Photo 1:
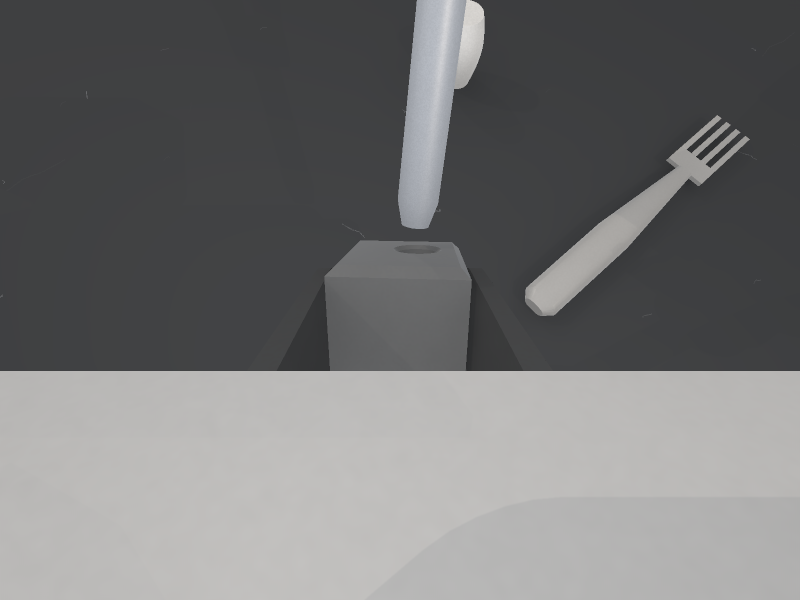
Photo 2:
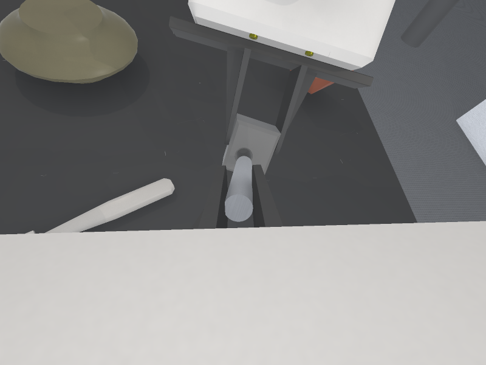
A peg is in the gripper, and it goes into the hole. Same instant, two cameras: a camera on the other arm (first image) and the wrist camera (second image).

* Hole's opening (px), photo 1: (417, 249)
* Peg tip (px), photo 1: (415, 225)
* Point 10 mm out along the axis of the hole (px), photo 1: (418, 210)
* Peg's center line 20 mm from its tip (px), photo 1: (424, 143)
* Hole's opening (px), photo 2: (243, 156)
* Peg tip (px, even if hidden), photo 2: (244, 161)
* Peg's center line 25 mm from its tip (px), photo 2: (243, 170)
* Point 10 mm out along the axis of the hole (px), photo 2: (244, 161)
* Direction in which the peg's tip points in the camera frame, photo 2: [0.03, -0.29, 0.96]
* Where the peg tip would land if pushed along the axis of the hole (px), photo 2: (243, 158)
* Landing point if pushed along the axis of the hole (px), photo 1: (414, 247)

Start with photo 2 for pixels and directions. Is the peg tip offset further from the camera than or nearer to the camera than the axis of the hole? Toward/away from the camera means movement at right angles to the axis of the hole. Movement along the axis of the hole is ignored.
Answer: Further

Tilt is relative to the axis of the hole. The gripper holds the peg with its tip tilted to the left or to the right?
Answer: The tip is tilted to the right.

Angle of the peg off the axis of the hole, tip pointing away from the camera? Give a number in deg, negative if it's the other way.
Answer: 9

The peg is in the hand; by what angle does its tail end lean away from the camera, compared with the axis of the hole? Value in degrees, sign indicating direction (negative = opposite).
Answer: -9

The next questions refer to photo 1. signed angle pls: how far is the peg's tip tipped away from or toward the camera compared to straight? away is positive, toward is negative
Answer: +7°
